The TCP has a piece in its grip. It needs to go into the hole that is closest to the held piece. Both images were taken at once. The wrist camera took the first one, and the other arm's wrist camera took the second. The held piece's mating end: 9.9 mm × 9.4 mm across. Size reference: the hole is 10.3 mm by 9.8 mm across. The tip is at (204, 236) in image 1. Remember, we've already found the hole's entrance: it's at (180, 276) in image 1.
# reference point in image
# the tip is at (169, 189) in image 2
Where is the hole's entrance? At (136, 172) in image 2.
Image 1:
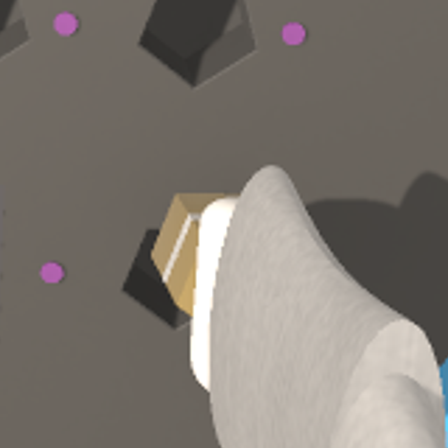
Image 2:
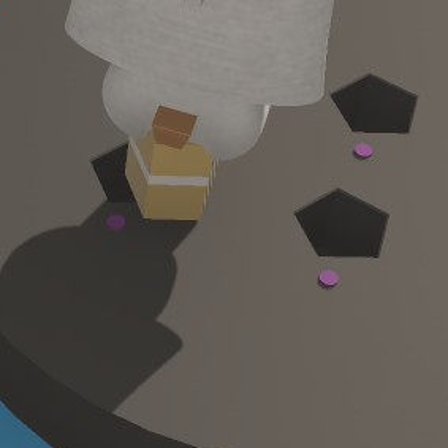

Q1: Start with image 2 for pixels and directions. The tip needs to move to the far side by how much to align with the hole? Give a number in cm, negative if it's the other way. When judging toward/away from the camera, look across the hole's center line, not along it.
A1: 0.26
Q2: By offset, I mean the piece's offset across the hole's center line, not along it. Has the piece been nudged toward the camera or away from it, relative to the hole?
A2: Toward it
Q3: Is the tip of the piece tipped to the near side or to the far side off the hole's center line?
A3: Far side
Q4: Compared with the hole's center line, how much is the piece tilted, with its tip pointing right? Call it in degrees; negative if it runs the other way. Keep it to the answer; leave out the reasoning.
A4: -1.3
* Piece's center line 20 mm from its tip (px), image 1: (258, 321)
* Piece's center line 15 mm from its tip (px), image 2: (186, 95)
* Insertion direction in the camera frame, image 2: [-0.04, 0.55, 0.84]
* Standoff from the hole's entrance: 0.06 cm
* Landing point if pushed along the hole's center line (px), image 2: (169, 193)
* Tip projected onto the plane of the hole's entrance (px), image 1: (204, 233)
